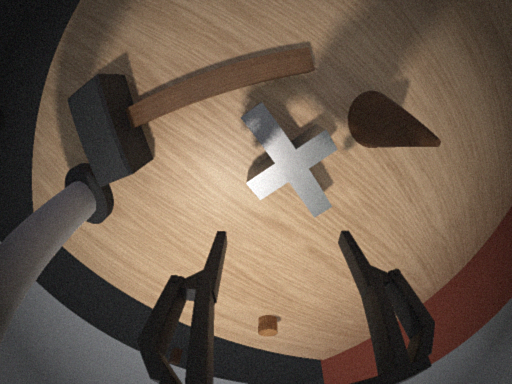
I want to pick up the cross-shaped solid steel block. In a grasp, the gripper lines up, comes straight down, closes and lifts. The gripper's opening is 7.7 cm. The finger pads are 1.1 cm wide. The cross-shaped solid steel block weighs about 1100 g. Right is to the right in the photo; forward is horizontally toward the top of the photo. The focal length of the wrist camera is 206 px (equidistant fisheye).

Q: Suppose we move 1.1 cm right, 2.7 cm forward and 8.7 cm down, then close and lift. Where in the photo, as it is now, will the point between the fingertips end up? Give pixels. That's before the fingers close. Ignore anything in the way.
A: [288, 159]

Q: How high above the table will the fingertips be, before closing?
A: 1.4 cm

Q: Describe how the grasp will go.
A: It's held firmly, and lifts cleanly.

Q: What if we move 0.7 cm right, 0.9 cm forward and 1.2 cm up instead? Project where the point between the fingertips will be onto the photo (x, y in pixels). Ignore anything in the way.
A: [299, 239]

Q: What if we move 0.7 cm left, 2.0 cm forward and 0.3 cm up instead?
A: [276, 215]
